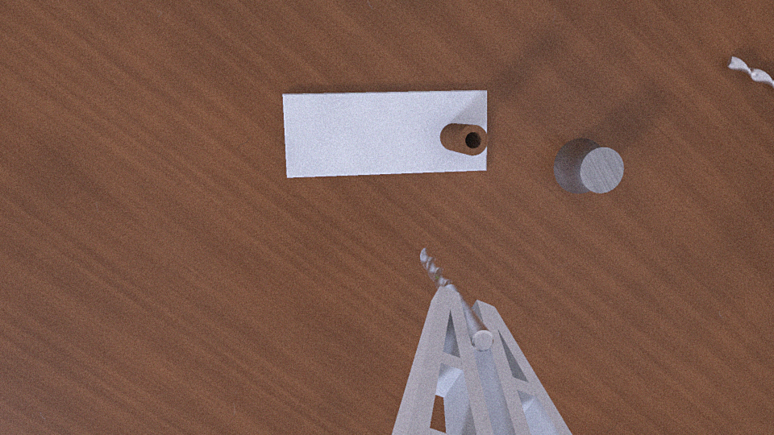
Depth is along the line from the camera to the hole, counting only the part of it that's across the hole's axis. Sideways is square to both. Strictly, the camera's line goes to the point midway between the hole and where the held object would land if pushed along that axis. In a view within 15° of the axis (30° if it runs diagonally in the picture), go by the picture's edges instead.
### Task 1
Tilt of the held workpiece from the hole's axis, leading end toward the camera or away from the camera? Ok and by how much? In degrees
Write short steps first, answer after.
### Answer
Leading end at (423, 254)
50 mm back along its center line: (459, 306)
If it were straight, that would be at (465, 301)
The difference has a component of 3.0 px toward the camera
At about 3.92 px/mm, that's 3.0 / 3.92 = 0.8 mm
Its back end leans asin(0.8 / 50) = 1° that way, so its leading end points away from the camera
Final answer: Away, 1°
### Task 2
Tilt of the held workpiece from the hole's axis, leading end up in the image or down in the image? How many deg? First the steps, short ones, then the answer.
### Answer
Leading end at (423, 254)
50 mm back along its center line: (459, 306)
If it were straight, that would be at (465, 301)
The difference has a component of 6.7 px down in the image
At about 4.13 px/mm, that's 6.7 / 4.13 = 1.6 mm
Its back end leans asin(1.6 / 50) = 2° that way, so its leading end points up in the image
Final answer: Up, 2°
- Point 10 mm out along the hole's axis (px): (482, 141)
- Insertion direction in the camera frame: [-0.14, -0.17, 0.98]
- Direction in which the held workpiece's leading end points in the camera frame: [-0.11, -0.19, 0.98]
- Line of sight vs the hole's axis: 16°
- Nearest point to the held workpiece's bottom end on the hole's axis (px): (480, 141)
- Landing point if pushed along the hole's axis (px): (418, 248)
